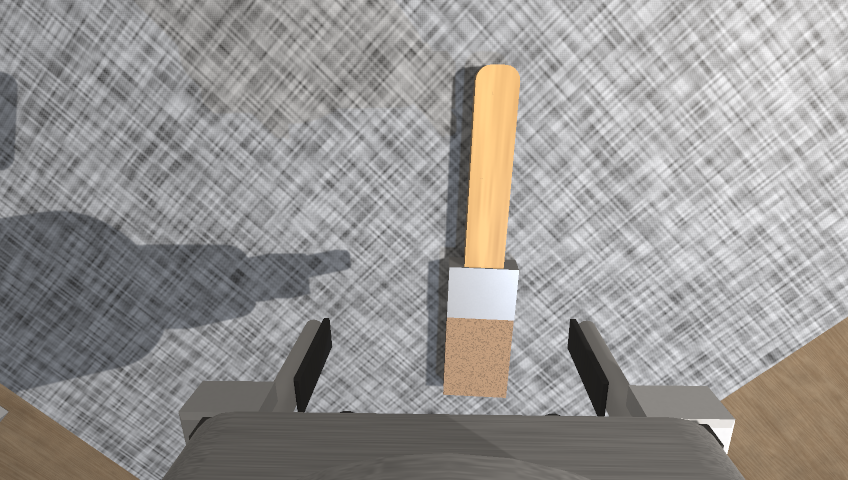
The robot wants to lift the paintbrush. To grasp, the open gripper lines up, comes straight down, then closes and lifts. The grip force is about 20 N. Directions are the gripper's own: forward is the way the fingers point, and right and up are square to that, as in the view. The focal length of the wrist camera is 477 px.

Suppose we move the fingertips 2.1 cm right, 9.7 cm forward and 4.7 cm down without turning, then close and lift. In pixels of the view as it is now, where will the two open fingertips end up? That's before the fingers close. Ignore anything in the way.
(425, 315) and (556, 316)

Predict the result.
It's held firmly, and lifts cleanly.
